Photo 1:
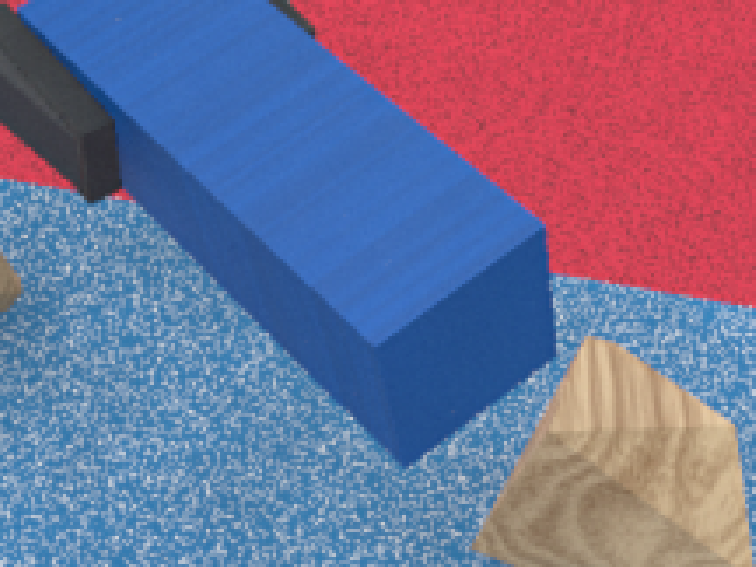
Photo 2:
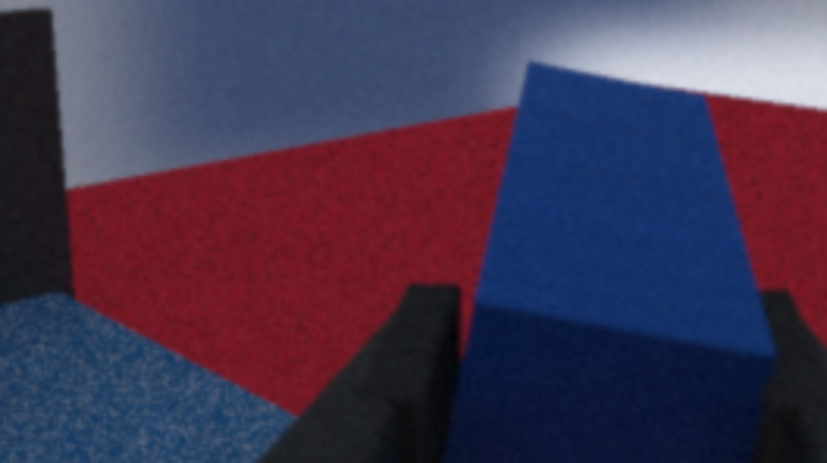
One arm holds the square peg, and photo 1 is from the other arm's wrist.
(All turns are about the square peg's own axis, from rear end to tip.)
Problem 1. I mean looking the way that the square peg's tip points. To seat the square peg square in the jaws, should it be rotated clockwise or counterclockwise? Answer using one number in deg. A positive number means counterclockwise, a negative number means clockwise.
10.1
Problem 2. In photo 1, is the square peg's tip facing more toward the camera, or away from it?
Toward
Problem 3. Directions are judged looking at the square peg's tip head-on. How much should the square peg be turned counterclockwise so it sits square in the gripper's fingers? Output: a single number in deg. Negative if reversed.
-10.1
